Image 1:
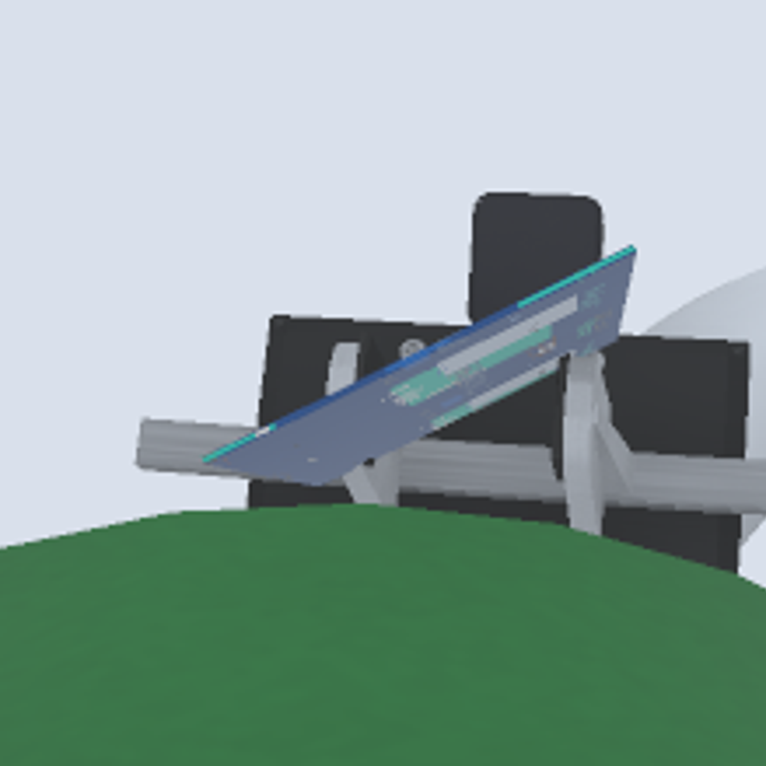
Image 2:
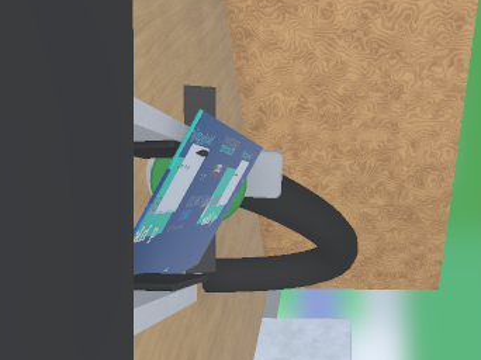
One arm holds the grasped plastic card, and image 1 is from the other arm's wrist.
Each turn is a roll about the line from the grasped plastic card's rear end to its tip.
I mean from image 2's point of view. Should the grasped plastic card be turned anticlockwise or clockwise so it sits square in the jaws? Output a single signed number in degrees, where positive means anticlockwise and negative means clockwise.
30.1

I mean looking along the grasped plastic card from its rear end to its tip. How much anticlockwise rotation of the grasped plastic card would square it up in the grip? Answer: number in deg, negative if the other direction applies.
30.1

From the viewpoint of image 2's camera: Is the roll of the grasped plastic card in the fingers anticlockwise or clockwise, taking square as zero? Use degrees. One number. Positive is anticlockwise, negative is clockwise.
-30.1
